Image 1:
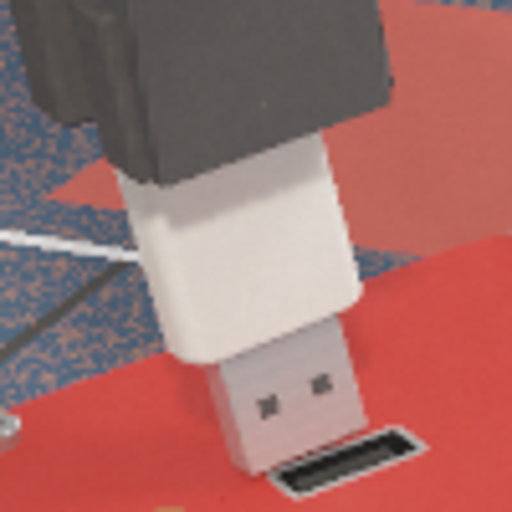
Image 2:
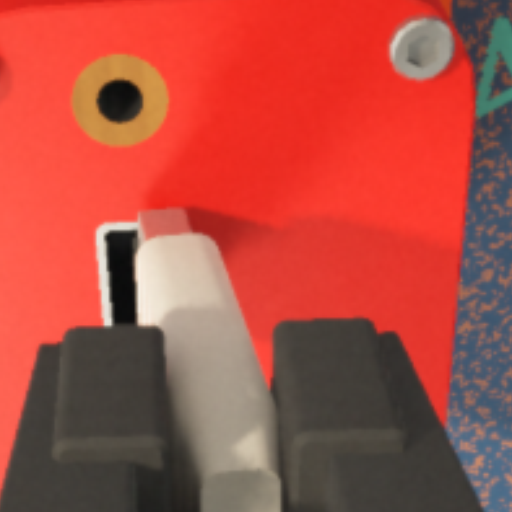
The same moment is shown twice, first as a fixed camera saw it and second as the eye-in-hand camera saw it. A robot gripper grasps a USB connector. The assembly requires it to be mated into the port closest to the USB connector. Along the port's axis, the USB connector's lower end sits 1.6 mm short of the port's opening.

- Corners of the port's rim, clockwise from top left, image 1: x=273, y=475, x=393, y=430, x=420, y=449, x=298, y=495
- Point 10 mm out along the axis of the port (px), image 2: x=133, y=339
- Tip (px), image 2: x=162, y=265

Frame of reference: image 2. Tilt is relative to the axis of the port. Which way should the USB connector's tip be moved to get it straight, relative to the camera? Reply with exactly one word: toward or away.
toward

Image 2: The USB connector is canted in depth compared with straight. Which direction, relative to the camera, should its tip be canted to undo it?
Toward the camera
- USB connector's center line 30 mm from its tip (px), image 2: x=207, y=429
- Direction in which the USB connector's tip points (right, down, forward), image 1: [0.19, 0.86, 0.47]

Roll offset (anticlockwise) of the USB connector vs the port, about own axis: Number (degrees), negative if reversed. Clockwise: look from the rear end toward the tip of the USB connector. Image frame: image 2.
-1.6
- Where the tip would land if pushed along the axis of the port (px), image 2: x=162, y=258

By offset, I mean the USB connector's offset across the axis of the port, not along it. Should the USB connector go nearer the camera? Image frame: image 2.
No
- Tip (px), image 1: x=300, y=445
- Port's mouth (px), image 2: x=133, y=285
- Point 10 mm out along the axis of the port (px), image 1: x=330, y=363
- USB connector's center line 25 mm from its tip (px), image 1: x=229, y=190

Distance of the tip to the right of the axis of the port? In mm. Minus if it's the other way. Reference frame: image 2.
2.9

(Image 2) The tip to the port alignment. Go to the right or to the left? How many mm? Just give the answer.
Left, 2.9 mm
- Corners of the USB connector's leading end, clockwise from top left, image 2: x=137, y=210, x=184, y=206, x=186, y=318, x=141, y=322
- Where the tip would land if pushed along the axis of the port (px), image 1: x=303, y=461
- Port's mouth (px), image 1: x=346, y=462
